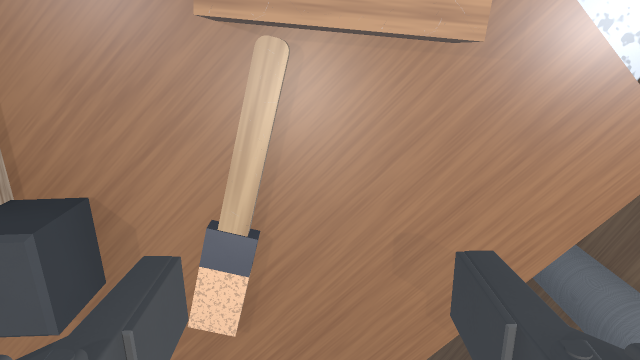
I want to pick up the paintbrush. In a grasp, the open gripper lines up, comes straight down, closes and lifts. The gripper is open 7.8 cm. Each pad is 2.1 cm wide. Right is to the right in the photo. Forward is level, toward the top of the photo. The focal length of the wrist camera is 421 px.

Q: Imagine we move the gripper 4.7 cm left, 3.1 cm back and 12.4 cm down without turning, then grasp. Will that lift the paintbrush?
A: Yes.

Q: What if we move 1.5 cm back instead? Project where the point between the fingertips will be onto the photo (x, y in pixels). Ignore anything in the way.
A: (319, 330)

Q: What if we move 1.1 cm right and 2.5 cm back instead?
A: (354, 356)

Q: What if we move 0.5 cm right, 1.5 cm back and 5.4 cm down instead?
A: (329, 247)

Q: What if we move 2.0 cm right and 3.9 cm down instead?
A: (370, 230)
